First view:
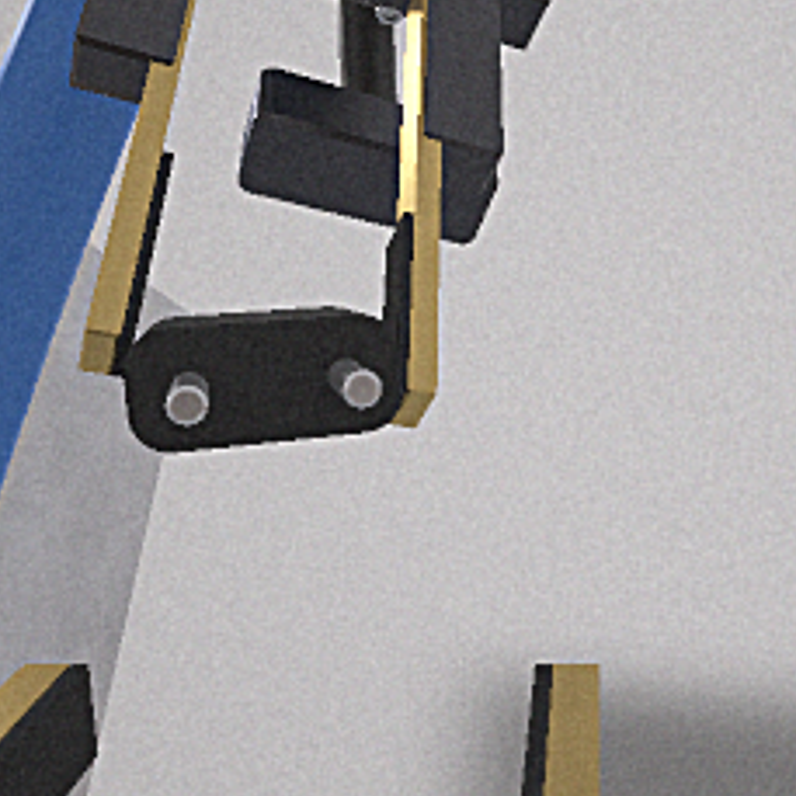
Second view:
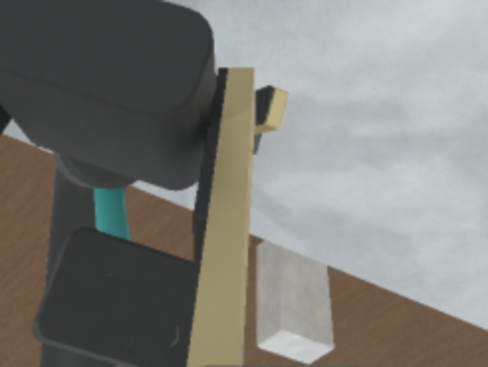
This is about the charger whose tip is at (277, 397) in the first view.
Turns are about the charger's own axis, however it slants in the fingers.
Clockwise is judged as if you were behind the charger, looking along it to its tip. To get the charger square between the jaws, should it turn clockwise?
no

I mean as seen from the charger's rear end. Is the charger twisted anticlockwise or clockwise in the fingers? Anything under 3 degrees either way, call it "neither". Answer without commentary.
clockwise

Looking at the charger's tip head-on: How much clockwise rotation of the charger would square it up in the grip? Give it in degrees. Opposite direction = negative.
16
